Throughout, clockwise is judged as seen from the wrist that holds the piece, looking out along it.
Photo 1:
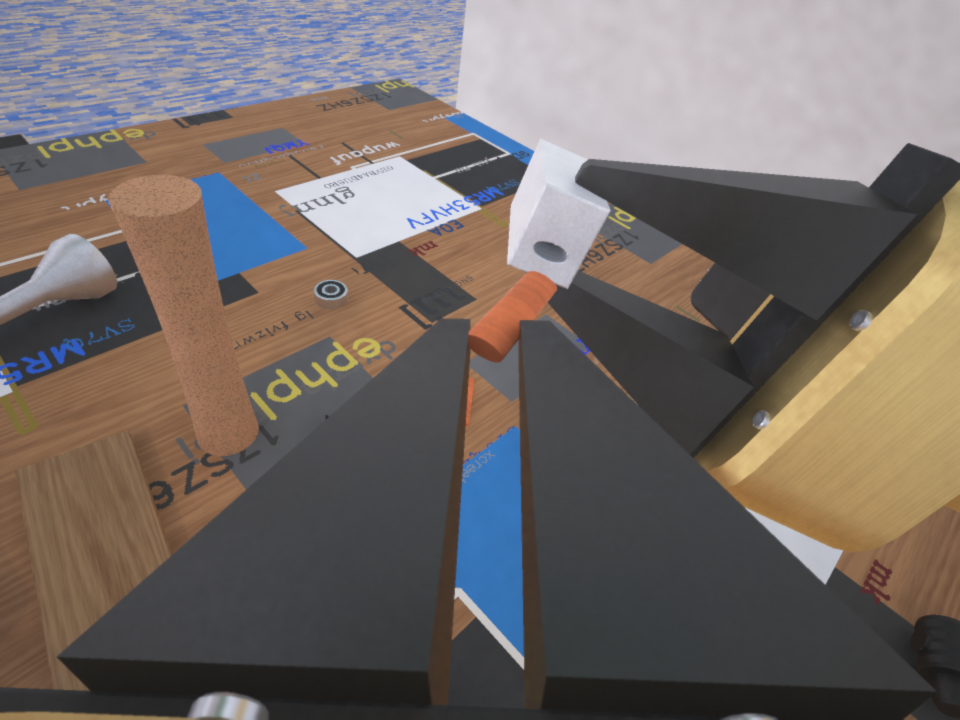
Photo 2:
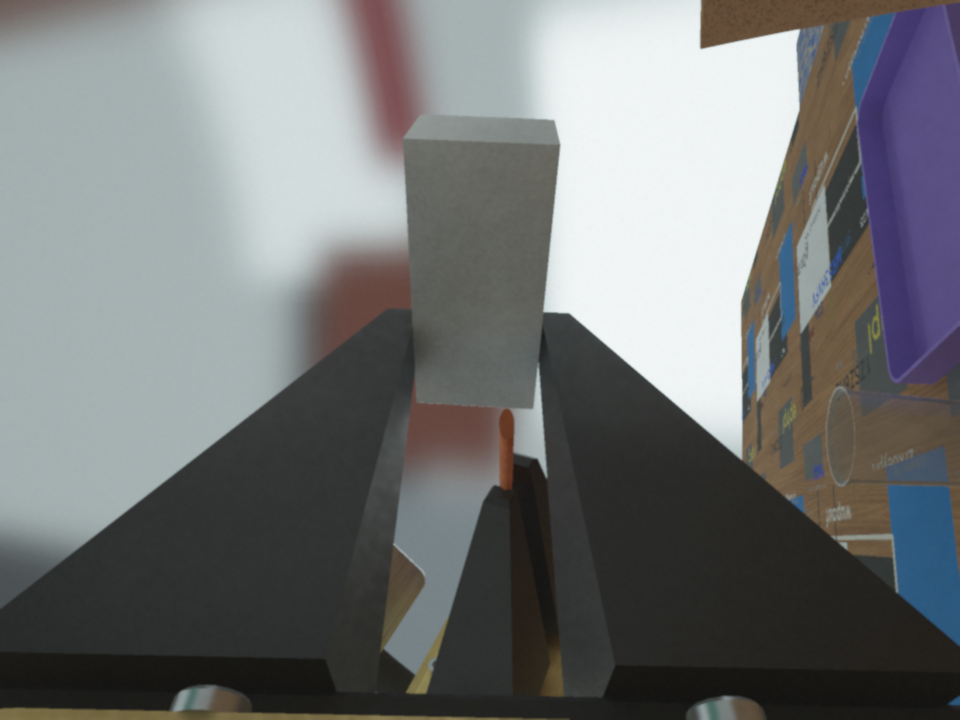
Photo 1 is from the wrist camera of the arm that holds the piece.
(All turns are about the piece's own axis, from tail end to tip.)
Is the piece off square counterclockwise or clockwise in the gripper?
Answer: Clockwise
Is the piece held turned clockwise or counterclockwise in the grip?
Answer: Clockwise
